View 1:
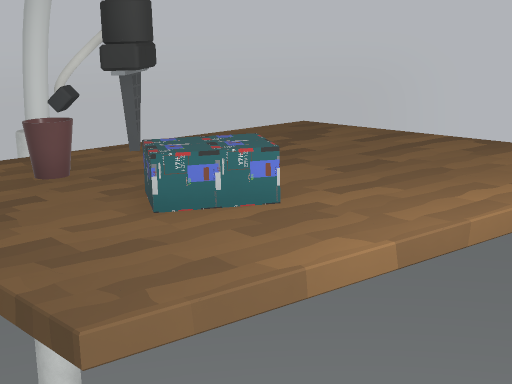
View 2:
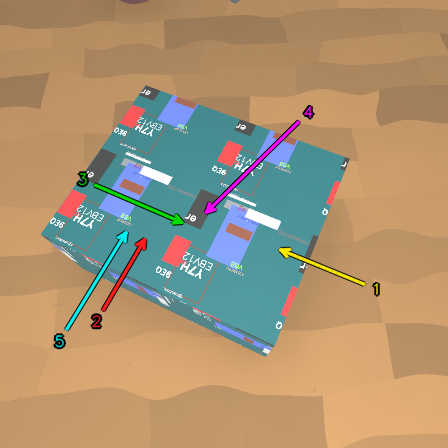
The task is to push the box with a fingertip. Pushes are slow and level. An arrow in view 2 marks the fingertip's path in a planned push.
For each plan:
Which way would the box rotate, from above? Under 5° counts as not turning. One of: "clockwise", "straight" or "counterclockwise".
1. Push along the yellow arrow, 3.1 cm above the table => straight
